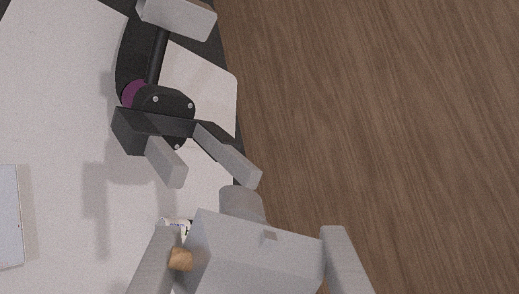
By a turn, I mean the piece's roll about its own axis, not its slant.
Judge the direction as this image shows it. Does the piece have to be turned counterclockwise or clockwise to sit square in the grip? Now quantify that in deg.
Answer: counterclockwise, 21.8°
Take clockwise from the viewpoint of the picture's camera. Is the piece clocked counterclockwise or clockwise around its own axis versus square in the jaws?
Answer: clockwise
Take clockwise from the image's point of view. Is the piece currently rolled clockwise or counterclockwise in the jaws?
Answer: clockwise
